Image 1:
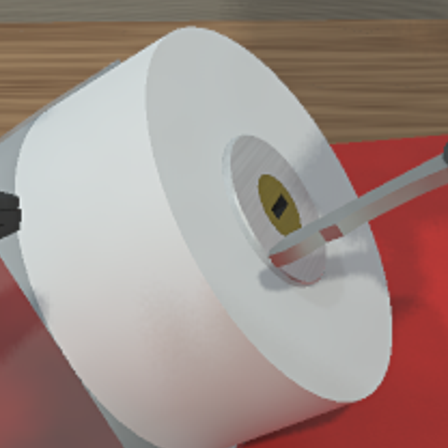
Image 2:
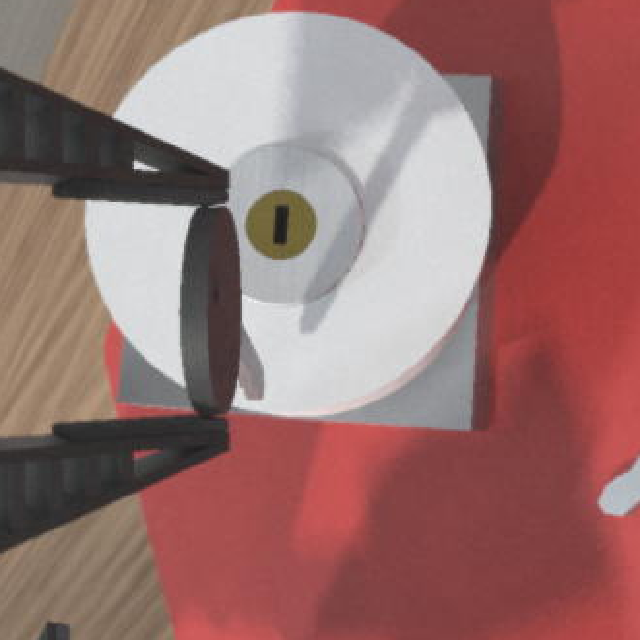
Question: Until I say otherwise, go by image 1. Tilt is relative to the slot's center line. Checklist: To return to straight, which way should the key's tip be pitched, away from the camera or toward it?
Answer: The tip should be pitched 11.0° away from the camera.

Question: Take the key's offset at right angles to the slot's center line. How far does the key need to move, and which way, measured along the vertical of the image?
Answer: 7.5 mm toward the top

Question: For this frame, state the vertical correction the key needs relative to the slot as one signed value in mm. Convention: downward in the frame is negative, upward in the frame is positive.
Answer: +7.5 mm

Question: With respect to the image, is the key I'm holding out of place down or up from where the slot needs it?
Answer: down

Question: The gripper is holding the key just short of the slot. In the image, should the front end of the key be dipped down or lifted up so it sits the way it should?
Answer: up

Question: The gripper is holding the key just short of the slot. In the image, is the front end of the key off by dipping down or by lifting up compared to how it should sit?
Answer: down

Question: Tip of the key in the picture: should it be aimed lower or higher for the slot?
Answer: higher

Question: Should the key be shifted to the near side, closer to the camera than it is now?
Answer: No
